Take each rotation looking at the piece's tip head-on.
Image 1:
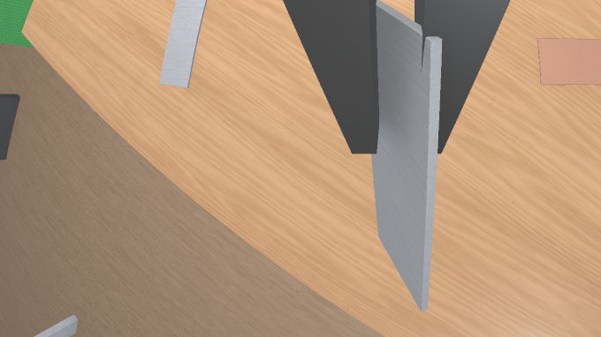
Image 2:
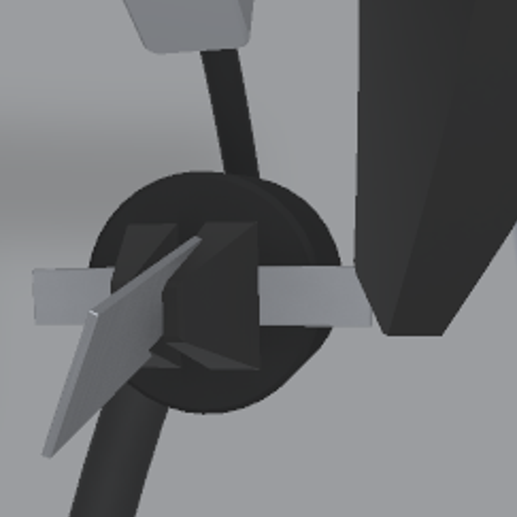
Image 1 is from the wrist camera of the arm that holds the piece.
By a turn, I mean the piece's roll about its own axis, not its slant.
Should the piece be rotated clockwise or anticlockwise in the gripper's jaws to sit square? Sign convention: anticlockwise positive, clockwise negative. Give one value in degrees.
+24
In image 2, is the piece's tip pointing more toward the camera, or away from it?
Toward
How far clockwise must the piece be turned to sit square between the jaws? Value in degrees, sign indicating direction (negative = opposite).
-24
